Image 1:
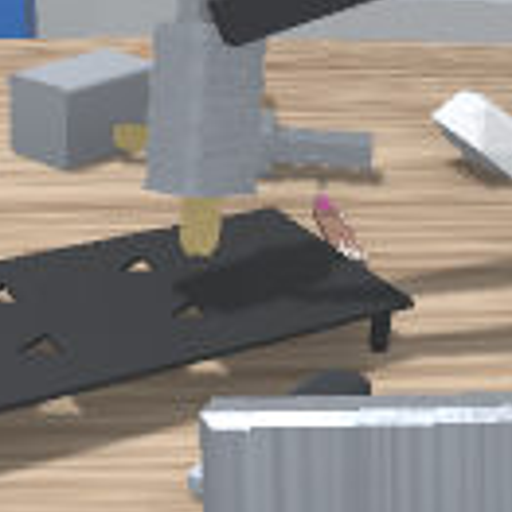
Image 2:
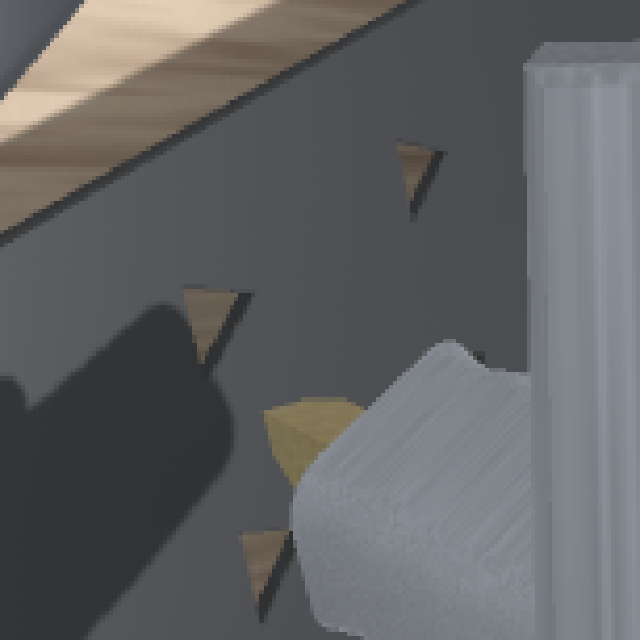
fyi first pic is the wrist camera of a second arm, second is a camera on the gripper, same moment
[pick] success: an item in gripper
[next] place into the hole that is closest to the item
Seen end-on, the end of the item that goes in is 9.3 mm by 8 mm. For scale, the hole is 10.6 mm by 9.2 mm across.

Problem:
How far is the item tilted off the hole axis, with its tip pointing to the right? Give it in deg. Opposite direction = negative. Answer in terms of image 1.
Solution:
-2
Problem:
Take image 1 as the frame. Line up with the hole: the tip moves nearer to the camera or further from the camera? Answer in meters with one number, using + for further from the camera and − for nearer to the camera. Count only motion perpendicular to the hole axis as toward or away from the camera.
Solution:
-0.0087
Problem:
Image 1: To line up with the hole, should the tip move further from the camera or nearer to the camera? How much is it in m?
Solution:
0.0087 m nearer
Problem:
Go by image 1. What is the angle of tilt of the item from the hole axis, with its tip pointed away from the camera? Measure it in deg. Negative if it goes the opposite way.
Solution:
-15
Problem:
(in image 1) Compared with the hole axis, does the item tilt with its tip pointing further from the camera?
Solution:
no
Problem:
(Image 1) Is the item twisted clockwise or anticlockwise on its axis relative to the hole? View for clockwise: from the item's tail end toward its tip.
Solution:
anticlockwise
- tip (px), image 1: (196, 253)
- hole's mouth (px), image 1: (191, 309)
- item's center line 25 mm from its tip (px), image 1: (202, 148)
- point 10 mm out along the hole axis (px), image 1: (192, 271)
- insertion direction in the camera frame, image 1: [-0.06, 0.90, 0.43]
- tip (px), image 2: (279, 421)
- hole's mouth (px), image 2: (215, 321)
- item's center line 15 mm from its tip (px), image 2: (393, 481)
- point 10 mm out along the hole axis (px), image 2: (294, 328)
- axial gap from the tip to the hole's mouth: 0.0104 m
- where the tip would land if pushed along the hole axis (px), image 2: (197, 411)
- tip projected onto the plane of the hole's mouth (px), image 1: (196, 292)
